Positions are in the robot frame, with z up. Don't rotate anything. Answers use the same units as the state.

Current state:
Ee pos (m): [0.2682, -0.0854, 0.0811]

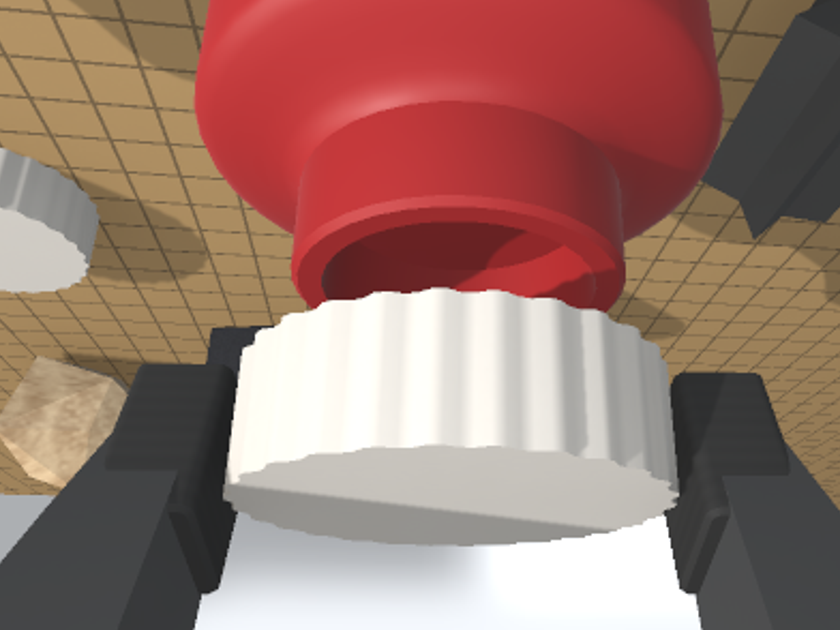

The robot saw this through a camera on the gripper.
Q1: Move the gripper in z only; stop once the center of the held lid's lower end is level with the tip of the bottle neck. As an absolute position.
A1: [0.2682, -0.0854, 0.0708]

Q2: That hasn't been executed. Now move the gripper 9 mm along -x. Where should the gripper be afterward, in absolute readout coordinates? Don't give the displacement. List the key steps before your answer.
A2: Now at [0.2682, -0.0854, 0.0811]
Move by [-0.0090, 0.0000, 0.0000]
x: 0.2682 - 0.0090 = 0.2592
y: -0.0854 + 0.0000 = -0.0854
z: 0.0811 + 0.0000 = 0.0811
Answer: [0.2592, -0.0854, 0.0811]
